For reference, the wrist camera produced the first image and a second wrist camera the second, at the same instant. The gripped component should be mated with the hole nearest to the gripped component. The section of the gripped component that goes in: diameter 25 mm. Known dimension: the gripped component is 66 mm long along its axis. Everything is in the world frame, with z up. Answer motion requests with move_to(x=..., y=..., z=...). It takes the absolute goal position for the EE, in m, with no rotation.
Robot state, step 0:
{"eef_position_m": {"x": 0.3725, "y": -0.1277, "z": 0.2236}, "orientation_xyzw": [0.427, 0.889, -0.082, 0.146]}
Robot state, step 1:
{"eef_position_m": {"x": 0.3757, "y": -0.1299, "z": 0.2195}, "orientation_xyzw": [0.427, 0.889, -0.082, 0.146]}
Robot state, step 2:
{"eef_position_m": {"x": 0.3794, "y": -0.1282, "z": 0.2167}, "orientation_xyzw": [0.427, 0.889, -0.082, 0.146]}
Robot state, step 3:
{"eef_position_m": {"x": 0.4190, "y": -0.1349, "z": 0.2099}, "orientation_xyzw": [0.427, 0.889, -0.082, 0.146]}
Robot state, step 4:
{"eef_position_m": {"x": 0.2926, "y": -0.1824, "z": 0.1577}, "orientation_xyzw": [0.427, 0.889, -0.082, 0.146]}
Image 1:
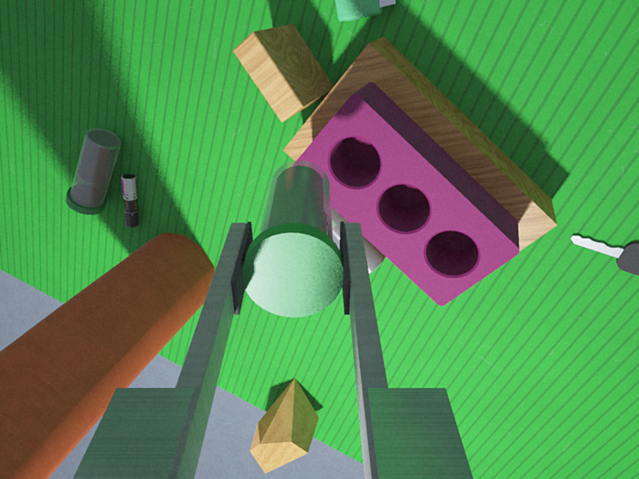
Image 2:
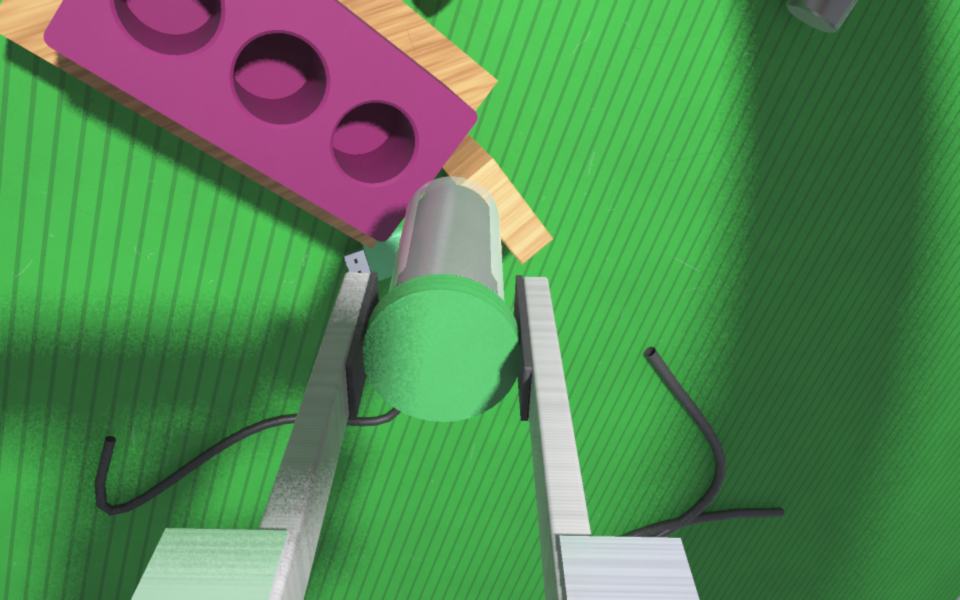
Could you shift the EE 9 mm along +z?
move_to(x=0.2926, y=-0.1824, z=0.1667)
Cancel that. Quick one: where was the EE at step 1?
{"x": 0.3757, "y": -0.1299, "z": 0.2195}
